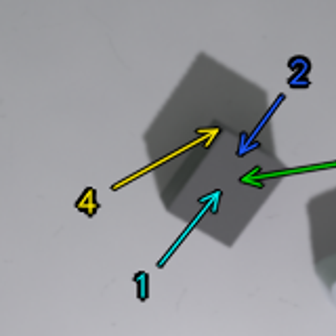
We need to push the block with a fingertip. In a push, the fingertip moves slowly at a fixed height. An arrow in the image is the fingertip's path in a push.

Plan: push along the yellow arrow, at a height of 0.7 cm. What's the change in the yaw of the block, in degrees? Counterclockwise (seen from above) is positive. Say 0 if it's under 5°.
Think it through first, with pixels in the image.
The push goes from (113, 187) to (216, 130).
In the image, it goes mostly right.
The center of mass is at (222, 183).
The push's line passes above the center of mass.
Pushing right, above the center of mass, turns it clockwise.
Answer: -17
